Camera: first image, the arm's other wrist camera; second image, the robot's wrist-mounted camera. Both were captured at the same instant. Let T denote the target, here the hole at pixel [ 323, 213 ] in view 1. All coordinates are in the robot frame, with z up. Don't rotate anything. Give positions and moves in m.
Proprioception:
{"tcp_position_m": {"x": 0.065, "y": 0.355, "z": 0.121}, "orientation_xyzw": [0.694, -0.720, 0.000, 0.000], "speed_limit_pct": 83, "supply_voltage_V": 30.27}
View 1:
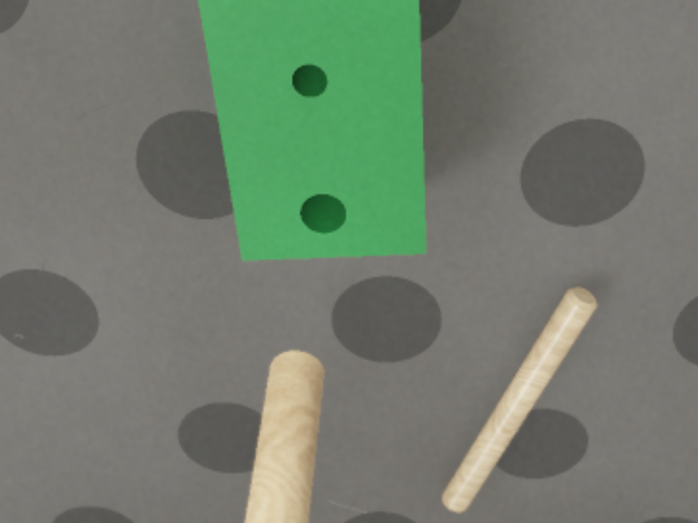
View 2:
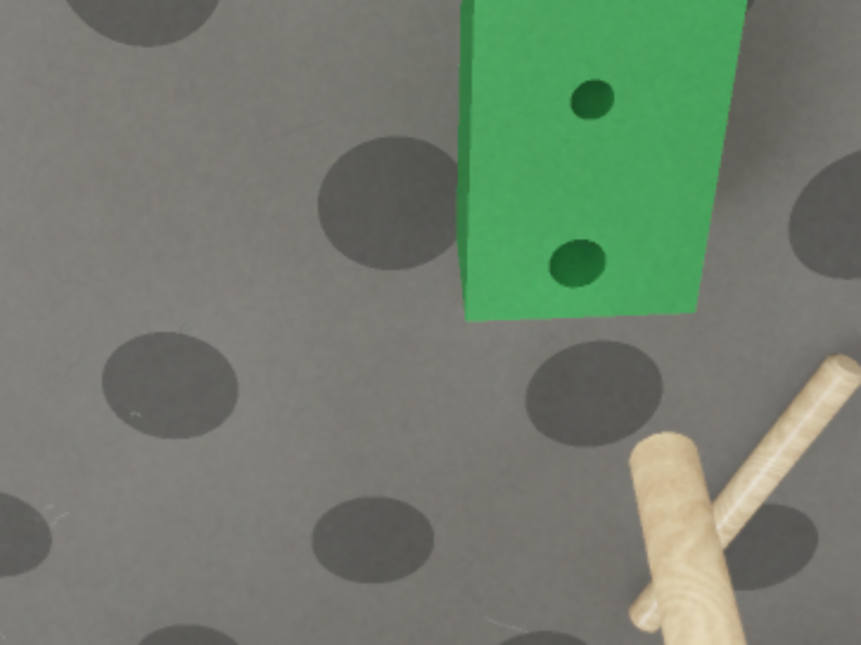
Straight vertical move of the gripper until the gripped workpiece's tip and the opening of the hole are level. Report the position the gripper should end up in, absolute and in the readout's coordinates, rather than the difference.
{"x": 0.065, "y": 0.355, "z": 0.063}
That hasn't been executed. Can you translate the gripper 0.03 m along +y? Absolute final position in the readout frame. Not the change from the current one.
{"x": 0.065, "y": 0.385, "z": 0.121}
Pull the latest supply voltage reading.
30.27 V
